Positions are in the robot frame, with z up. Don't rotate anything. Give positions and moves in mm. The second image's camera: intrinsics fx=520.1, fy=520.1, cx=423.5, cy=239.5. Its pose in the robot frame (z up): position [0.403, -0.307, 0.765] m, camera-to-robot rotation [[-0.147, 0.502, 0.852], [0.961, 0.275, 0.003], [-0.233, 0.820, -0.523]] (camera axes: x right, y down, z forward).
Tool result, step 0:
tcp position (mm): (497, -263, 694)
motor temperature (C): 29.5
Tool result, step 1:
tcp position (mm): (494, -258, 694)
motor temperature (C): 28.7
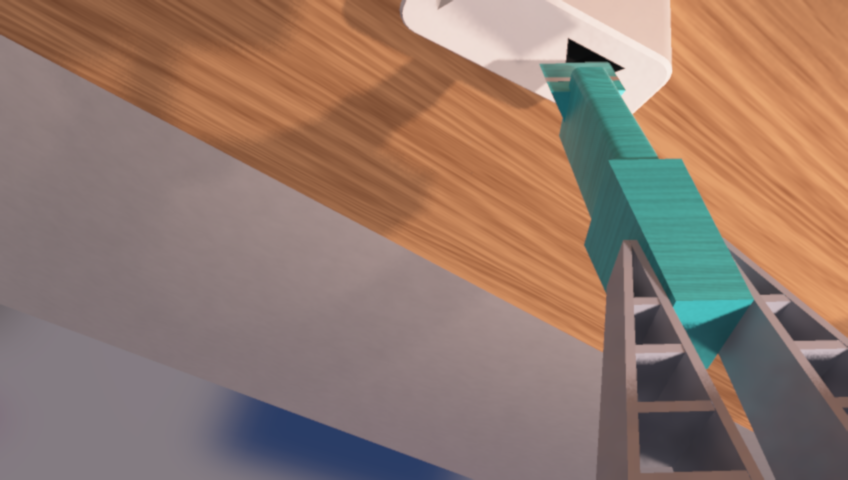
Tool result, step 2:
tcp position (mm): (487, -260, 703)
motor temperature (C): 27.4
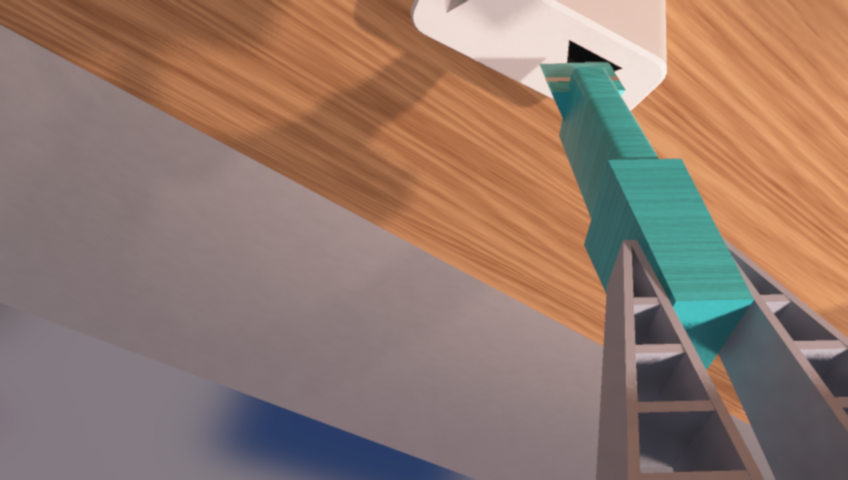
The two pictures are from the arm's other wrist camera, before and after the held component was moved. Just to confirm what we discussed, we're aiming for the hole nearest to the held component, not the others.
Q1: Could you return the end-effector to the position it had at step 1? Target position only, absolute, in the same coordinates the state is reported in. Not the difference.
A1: (494, -258, 694)

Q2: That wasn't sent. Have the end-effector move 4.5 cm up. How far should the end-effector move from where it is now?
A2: (0, 0, 45)
